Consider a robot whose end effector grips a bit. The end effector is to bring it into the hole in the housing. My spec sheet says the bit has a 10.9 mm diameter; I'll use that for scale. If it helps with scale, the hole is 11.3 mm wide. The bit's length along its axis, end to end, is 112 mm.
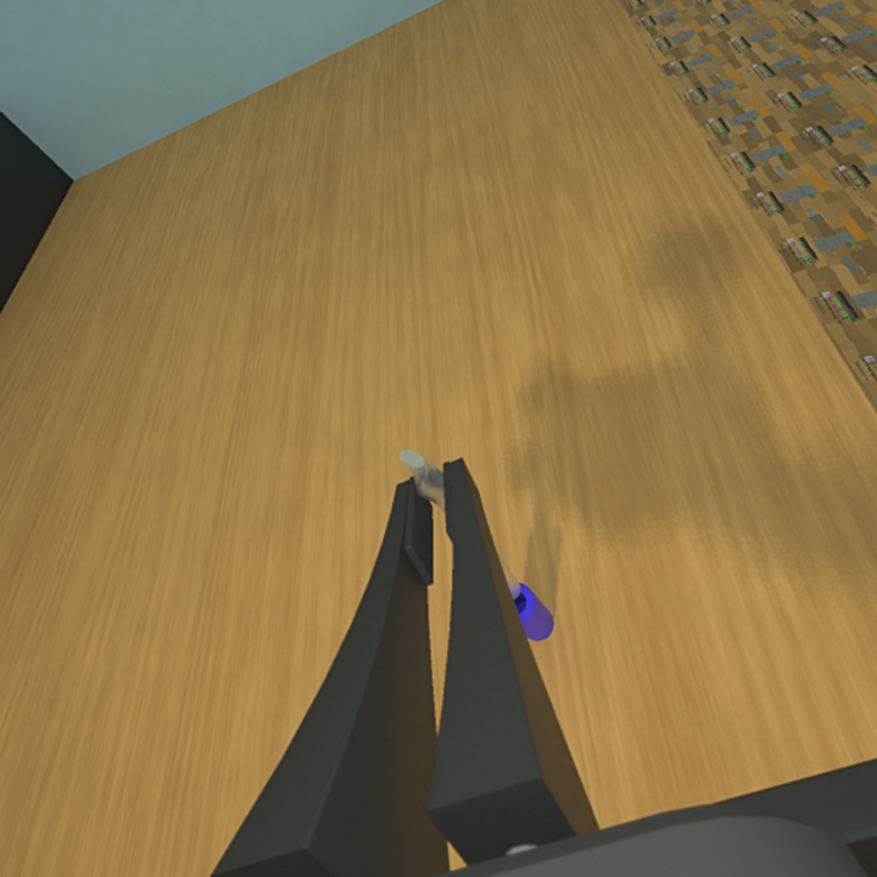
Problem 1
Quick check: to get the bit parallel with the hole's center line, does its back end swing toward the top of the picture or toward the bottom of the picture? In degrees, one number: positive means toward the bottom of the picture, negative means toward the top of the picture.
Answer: 8
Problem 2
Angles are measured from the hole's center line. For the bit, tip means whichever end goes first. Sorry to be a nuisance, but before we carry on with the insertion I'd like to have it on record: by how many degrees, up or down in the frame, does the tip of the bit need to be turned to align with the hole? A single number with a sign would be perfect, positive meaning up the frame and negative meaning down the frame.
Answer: +8°
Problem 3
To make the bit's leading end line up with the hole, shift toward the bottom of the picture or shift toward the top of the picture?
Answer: down
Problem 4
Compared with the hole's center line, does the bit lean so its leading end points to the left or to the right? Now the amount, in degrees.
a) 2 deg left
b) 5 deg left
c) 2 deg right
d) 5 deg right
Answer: c
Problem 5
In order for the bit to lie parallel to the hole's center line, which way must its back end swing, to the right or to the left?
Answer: right
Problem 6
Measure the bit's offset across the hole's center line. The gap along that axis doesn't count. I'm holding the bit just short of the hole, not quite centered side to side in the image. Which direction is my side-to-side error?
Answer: Leftward.
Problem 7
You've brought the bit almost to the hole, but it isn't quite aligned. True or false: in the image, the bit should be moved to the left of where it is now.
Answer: False
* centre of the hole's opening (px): (514, 602)
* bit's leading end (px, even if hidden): (510, 589)
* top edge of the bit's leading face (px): (509, 580)
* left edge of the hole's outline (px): (502, 603)
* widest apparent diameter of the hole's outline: 25 px
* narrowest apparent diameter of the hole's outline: 24 px
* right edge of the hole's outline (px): (526, 601)
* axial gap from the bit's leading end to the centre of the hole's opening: 2.6 mm
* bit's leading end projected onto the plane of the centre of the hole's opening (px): (511, 590)
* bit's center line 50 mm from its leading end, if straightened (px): (481, 561)
